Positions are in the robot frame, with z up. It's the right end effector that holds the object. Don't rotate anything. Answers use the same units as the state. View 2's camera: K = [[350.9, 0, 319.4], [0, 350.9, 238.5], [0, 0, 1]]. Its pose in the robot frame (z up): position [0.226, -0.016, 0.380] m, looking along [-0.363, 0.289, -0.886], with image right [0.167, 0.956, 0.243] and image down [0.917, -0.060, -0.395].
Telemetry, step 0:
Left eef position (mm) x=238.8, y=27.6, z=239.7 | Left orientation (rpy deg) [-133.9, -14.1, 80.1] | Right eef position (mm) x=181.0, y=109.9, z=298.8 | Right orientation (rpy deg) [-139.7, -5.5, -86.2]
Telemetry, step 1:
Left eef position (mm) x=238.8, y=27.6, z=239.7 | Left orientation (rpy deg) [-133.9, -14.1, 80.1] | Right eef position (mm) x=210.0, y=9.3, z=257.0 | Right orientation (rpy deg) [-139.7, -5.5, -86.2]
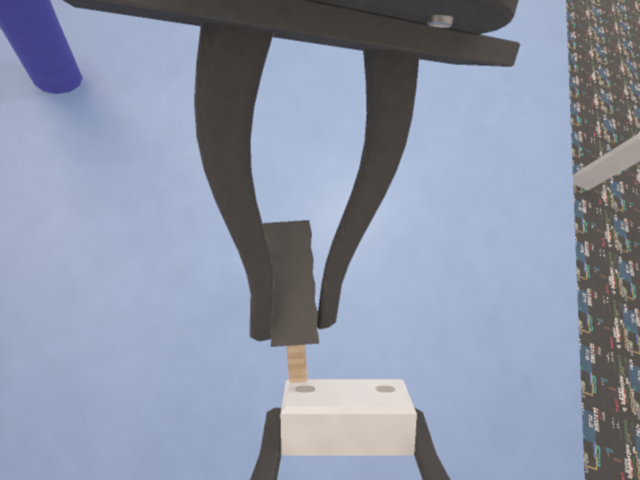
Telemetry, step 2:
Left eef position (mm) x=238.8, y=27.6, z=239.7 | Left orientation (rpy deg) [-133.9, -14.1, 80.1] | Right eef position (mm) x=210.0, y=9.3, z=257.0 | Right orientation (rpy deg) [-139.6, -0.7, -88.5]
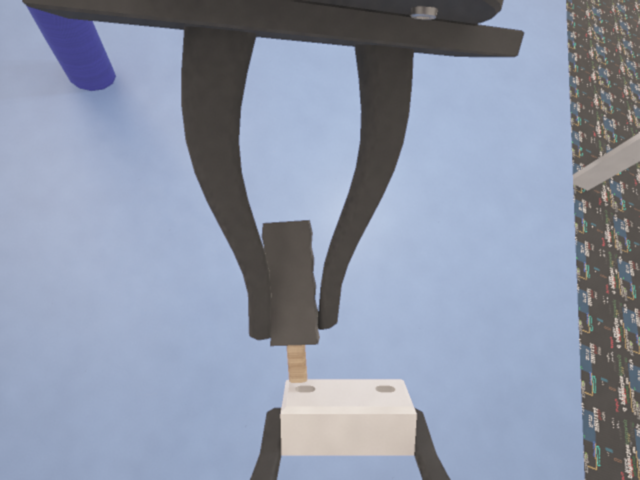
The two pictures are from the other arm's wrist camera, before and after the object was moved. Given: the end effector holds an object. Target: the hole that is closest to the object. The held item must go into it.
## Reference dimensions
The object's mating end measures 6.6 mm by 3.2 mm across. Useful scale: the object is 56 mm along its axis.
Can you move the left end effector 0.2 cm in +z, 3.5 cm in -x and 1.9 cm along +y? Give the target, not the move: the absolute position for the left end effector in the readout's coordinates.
x=203.8, y=46.6, z=241.7
